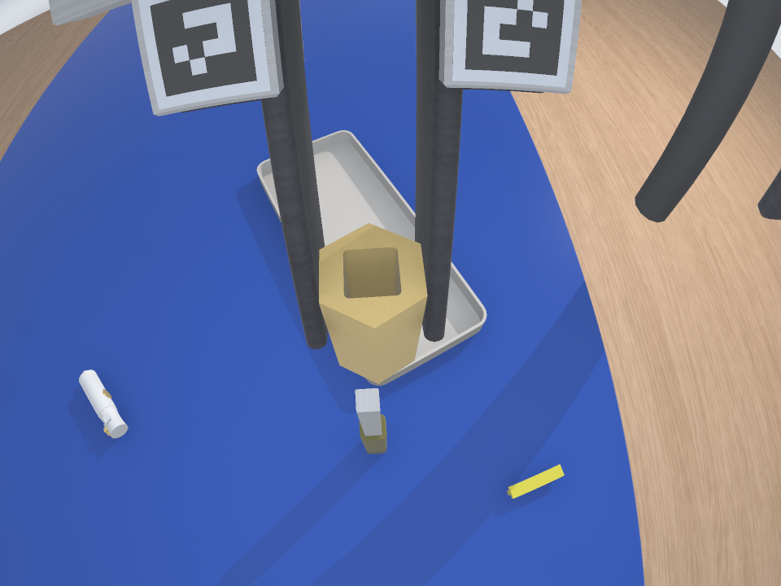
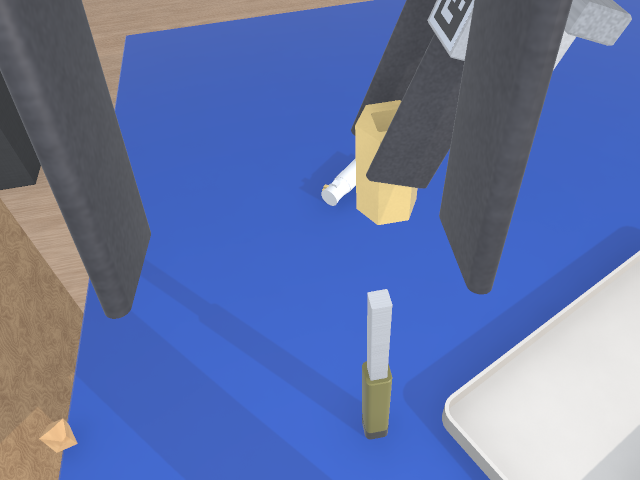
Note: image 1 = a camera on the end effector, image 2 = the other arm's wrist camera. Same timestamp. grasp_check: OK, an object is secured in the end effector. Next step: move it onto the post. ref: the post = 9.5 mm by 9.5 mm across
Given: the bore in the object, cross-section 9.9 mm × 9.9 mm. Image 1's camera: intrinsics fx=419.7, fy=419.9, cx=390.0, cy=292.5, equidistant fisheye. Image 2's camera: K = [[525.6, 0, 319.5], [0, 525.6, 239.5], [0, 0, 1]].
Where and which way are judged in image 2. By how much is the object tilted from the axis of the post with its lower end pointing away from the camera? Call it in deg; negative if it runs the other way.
0.0
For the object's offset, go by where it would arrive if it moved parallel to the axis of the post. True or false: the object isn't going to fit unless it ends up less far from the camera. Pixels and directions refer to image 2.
False
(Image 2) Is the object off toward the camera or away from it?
toward
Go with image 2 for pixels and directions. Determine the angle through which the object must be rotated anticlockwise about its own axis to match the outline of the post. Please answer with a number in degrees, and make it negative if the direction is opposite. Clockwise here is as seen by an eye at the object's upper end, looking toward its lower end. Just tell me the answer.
0.1
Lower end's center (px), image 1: (375, 343)
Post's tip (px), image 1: (367, 400)
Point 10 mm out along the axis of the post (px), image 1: (366, 394)
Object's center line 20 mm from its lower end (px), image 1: (373, 309)
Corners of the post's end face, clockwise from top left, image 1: (355, 389), (378, 388), (380, 411), (356, 412)
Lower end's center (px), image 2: (386, 204)
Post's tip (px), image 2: (379, 299)
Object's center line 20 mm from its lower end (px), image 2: (388, 160)
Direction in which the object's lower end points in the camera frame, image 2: [0.06, 0.66, 0.75]
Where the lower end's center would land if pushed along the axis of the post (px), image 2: (381, 307)
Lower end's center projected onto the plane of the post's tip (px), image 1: (379, 399)
